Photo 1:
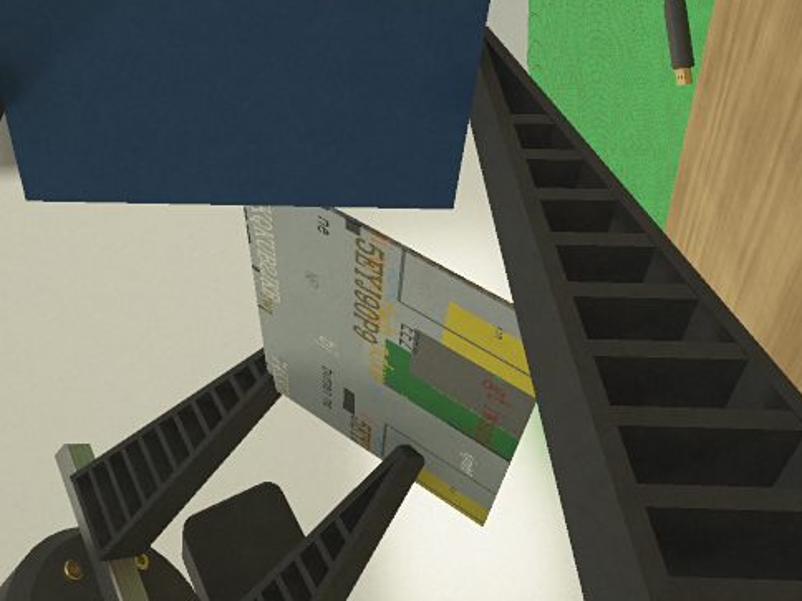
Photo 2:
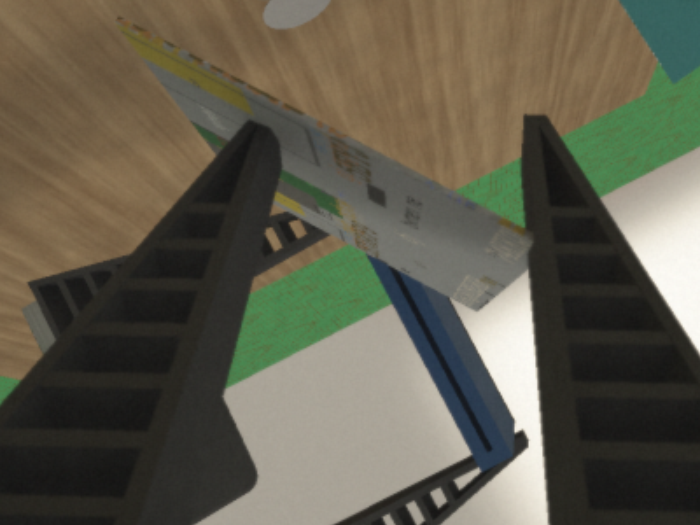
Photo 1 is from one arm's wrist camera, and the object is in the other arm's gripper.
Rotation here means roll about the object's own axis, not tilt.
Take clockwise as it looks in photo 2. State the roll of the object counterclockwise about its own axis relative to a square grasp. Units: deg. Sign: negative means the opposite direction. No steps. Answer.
-27
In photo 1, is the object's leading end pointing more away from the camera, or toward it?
toward
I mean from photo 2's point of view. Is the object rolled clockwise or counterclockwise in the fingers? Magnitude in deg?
clockwise, 27°
